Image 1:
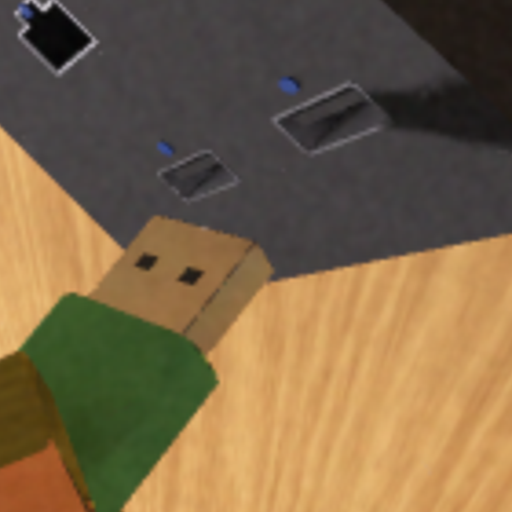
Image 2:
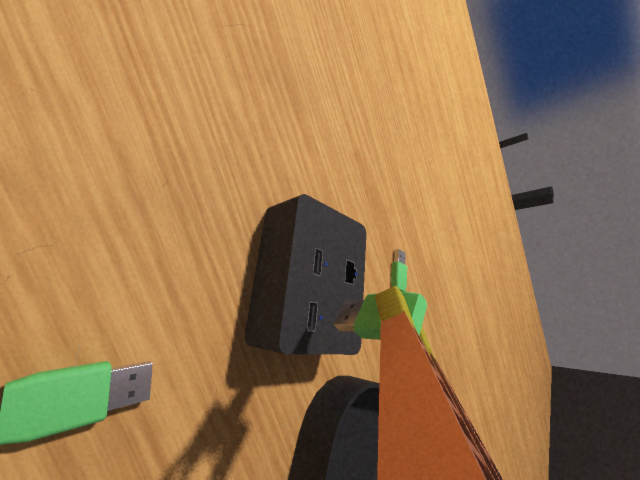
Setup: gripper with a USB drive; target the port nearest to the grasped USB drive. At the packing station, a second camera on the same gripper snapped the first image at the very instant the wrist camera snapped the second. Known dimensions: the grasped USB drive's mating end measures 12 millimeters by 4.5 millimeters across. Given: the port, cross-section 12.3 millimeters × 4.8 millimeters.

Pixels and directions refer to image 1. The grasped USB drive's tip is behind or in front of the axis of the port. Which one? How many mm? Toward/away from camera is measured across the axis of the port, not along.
1.1 mm behind
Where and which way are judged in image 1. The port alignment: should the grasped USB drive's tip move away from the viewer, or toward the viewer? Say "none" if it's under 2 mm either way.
none
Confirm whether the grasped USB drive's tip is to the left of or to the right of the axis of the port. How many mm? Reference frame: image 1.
0.3 mm left
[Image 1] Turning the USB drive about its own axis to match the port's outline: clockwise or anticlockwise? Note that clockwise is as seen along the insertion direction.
Anticlockwise
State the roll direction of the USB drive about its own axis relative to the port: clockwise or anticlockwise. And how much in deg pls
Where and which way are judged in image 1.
31.1° clockwise
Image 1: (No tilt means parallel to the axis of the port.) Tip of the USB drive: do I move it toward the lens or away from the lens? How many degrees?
Away from the lens, 3.5°
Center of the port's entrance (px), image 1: (329, 120)
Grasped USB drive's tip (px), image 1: (212, 240)
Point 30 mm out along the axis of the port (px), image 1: (136, 325)
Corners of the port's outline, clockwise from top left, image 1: (275, 120), (352, 84), (390, 120), (308, 152)
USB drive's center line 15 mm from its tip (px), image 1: (120, 356)
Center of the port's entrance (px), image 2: (312, 316)
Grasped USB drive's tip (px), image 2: (342, 315)
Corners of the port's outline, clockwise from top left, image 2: (310, 302), (317, 303), (314, 330), (307, 330)
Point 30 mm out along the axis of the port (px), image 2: (367, 320)
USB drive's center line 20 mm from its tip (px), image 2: (381, 315)
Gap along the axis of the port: 17.6 mm
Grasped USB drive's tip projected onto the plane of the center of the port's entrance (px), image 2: (312, 313)
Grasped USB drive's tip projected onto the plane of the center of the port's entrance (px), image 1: (322, 124)
